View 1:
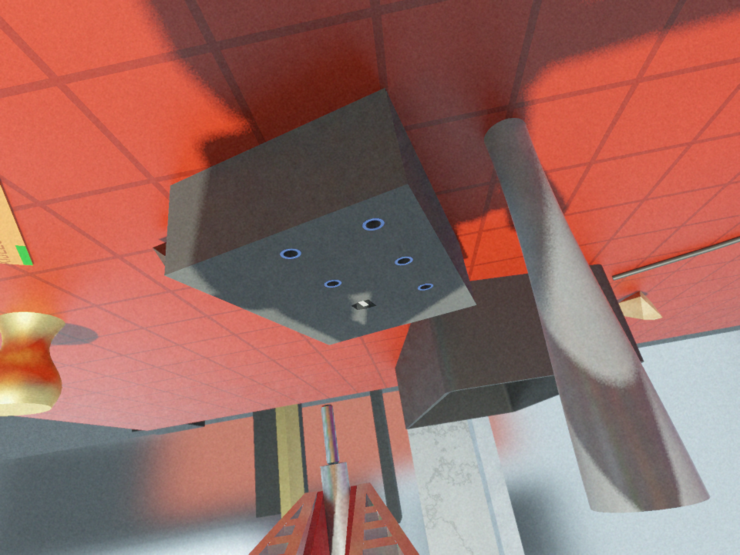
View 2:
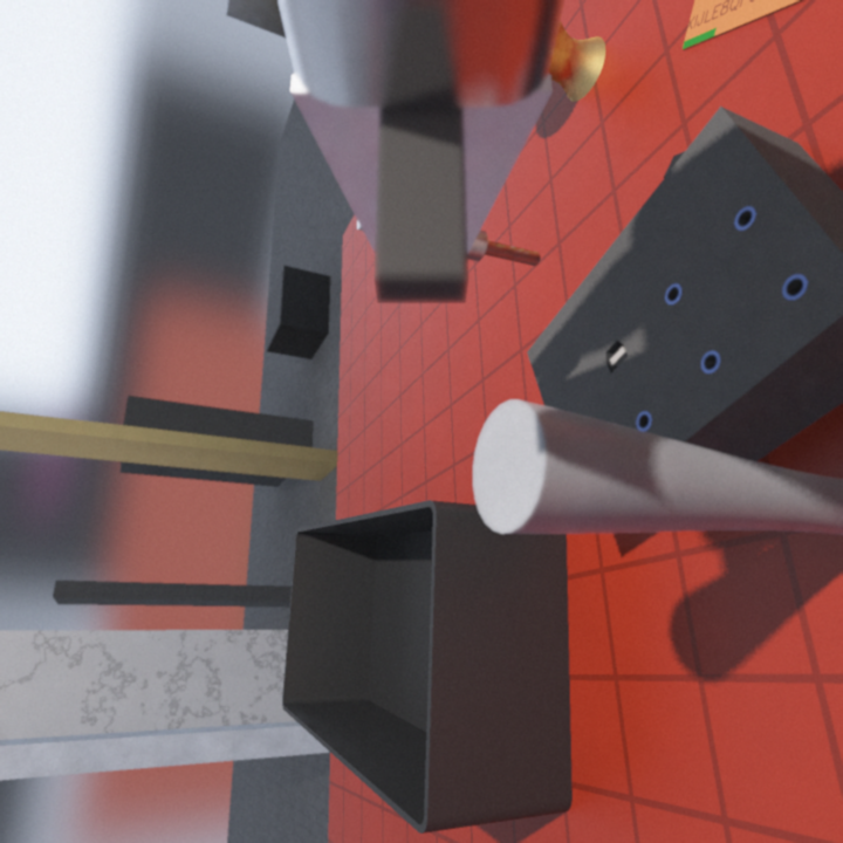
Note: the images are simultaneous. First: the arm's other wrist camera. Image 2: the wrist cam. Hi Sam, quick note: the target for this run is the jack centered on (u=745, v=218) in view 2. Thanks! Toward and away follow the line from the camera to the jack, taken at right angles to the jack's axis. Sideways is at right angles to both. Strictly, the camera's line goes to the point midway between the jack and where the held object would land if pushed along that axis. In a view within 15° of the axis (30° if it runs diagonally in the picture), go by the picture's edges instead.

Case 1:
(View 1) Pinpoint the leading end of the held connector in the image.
(326, 404)

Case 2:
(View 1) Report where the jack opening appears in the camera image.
(290, 253)

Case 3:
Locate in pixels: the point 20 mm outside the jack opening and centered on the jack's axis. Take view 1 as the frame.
(295, 319)

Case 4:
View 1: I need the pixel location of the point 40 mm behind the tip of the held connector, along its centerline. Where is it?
(343, 544)

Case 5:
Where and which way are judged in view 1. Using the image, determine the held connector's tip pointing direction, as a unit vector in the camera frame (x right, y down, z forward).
[-0.16, -0.92, 0.36]

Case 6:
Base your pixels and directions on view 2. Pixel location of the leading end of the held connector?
(538, 259)

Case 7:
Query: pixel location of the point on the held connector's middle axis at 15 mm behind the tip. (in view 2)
(490, 248)

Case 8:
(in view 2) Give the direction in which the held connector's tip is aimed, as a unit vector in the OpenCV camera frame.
[0.93, 0.11, 0.35]

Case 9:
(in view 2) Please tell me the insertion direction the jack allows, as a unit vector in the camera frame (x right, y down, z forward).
[0.91, 0.13, 0.40]

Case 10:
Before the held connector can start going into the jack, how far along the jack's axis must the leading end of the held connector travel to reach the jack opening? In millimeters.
37.6 mm

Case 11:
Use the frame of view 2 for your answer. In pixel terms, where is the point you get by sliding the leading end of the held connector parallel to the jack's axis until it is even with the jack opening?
(639, 288)

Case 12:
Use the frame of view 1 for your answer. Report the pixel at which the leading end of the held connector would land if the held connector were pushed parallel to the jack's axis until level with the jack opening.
(315, 300)

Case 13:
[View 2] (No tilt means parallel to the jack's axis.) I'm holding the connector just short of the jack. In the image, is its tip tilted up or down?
Up

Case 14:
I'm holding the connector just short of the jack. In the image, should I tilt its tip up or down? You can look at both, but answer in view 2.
Down

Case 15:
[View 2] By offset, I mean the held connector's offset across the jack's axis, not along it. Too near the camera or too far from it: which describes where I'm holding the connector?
Too far from it.

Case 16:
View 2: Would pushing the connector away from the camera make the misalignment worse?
Yes

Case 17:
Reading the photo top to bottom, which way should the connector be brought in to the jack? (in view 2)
Toward the top

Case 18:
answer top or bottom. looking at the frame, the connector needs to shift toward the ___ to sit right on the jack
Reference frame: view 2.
top

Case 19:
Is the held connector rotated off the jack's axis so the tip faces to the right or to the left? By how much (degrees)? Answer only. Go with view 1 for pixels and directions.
left, 1 deg

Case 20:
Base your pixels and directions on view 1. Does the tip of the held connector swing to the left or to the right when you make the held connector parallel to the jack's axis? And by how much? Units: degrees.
right, 1 deg
